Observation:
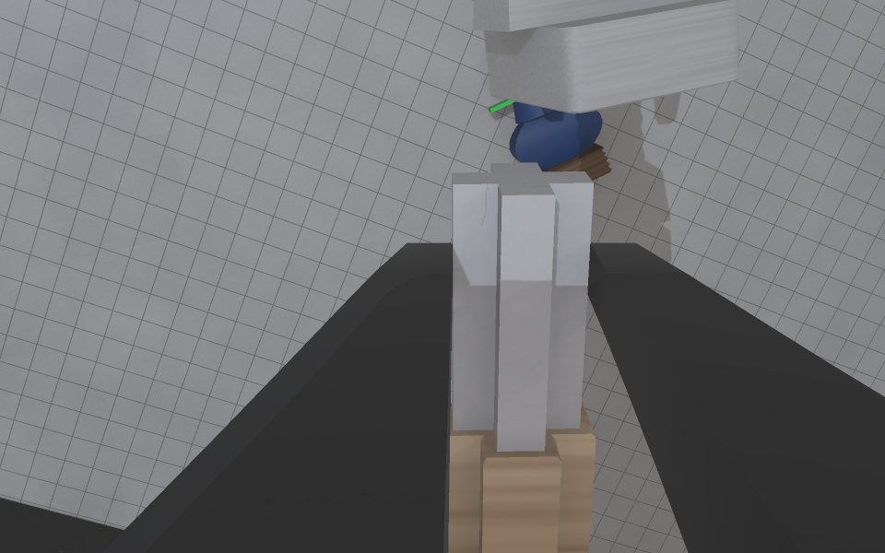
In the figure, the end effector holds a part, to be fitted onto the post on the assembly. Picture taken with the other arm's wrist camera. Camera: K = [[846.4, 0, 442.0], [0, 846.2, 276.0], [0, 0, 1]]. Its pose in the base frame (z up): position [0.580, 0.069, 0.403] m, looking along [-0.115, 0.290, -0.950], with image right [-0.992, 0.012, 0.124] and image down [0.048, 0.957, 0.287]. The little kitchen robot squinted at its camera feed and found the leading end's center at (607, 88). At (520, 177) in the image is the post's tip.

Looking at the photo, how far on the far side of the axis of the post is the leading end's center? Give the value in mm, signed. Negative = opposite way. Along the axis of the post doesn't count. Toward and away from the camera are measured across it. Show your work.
Leading end at (607, 88), post at (520, 177)
Gap along the axis ≈ 10.0 mm
Pushed straight on, it lands at (604, 143)
Its miss has a component of 36.1 px farther from the camera
Scale that way ≈ 1.25 px/mm
Offset = 36.1 / 1.25 = 28.9 mm
Final answer: +28.9
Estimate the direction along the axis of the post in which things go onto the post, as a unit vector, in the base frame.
[0.00, 1.00, -0.06]
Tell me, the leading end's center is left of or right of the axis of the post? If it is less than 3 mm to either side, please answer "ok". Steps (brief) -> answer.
Leading end at (607, 88), post at (520, 177)
Gap along the axis ≈ 10.0 mm
Pushed straight on, it lands at (604, 143)
Its miss has a component of 81.5 px right
Scale that way ≈ 5.98 px/mm
Offset = 81.5 / 5.98 = 13.6 mm
Final answer: right
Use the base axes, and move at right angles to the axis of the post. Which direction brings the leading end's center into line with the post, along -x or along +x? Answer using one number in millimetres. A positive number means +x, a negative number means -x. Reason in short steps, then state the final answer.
Move right ≈ -13.6 mm, along [-0.96, 0.01, 0.27]
Move farther from the camera ≈ -28.8 mm, along [-0.27, -0.05, -0.96]
x: -13.6 × -0.96 + -28.8 × -0.27 = 20.8 mm
Final answer: +20.8
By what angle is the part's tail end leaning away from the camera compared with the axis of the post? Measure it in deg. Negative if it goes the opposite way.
-2
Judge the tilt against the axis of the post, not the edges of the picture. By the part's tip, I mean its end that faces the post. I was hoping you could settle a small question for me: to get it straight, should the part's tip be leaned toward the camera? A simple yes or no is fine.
Yes
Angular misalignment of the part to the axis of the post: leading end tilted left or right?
right
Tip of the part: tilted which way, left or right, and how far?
7° to the right
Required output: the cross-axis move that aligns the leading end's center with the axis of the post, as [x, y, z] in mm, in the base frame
[20.8, 1.3, 24.1]
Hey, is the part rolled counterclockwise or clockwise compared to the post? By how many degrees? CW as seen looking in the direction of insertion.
counterclockwise, 21 deg
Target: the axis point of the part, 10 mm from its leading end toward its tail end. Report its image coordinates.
(604, 30)
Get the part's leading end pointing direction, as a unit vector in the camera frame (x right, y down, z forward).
[0.13, 0.93, 0.35]
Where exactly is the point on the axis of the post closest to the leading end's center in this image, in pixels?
(522, 112)
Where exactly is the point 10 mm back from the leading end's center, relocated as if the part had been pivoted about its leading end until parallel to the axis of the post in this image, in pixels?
(611, 30)
